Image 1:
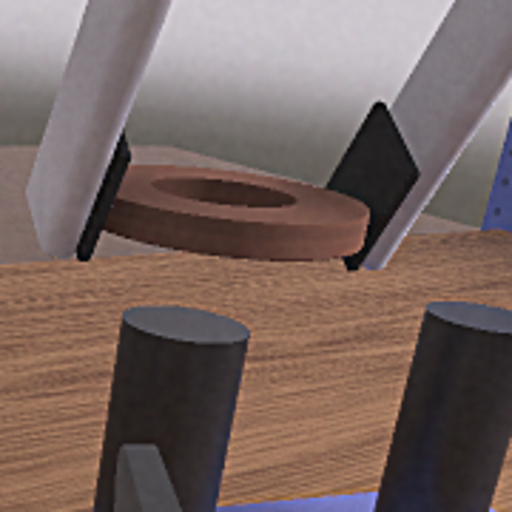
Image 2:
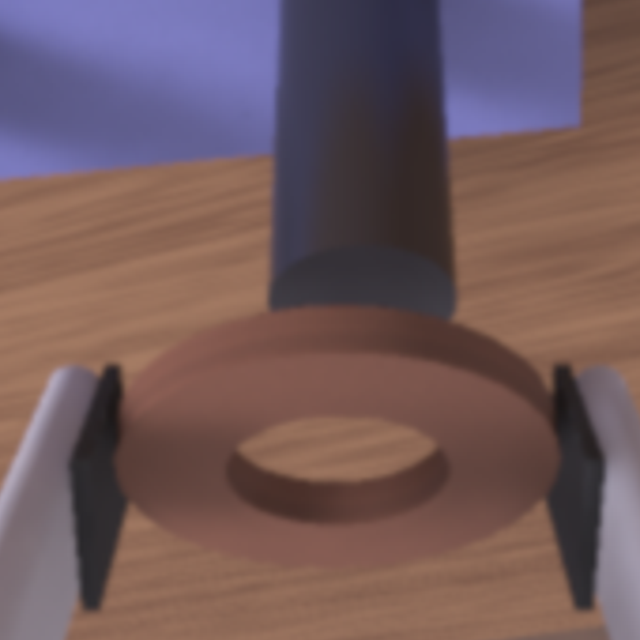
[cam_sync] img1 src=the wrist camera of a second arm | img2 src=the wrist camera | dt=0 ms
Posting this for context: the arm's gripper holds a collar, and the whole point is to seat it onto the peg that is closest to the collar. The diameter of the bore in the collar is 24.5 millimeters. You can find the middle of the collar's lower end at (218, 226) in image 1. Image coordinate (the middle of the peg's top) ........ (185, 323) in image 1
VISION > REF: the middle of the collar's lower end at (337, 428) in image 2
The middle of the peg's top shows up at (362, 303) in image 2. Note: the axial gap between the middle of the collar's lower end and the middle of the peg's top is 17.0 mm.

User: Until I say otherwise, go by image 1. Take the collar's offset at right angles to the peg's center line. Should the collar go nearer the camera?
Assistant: Yes

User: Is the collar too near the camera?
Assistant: No
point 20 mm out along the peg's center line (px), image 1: (205, 207)
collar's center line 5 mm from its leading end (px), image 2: (337, 468)
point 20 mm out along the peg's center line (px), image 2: (364, 451)
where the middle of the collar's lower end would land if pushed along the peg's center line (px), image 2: (337, 304)
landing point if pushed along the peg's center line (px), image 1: (200, 323)
